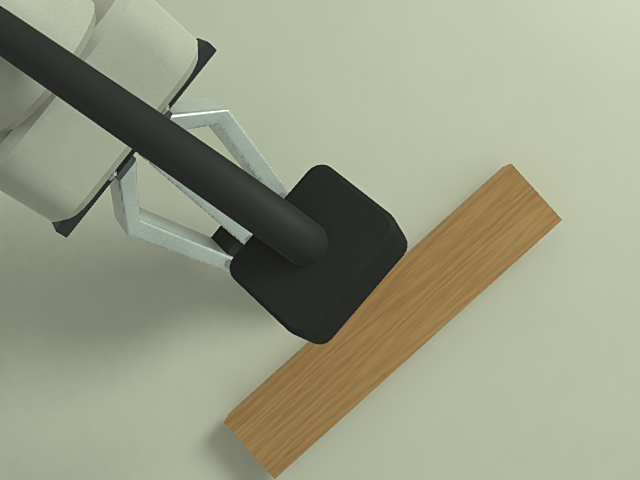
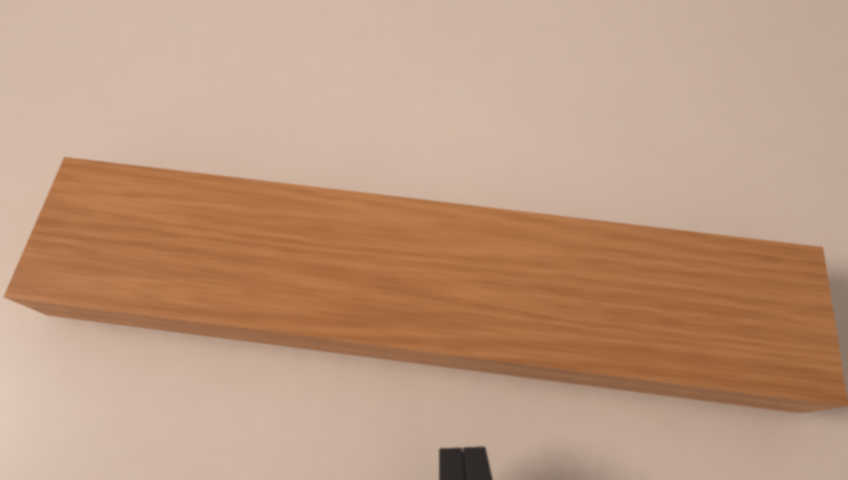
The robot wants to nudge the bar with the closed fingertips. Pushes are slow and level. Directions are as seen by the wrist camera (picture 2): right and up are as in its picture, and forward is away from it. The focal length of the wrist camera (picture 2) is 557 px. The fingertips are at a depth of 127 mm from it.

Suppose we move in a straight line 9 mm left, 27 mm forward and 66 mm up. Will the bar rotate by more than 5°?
Yes.
